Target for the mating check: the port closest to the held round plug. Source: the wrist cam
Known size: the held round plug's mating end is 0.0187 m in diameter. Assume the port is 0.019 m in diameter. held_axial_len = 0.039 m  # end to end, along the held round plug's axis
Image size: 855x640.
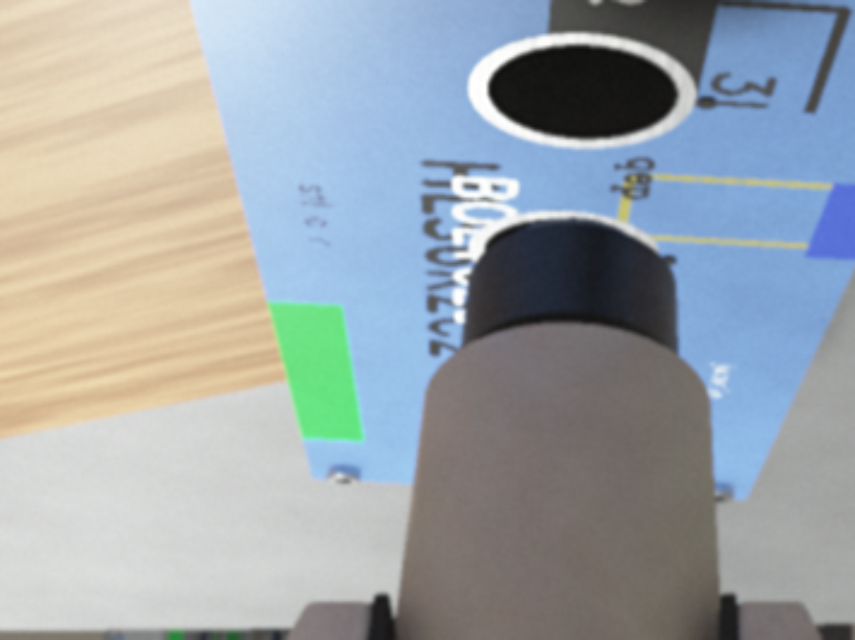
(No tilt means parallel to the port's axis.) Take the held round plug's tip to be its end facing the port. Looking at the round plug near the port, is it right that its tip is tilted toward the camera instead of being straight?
No
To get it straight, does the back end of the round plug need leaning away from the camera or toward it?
Away from the camera
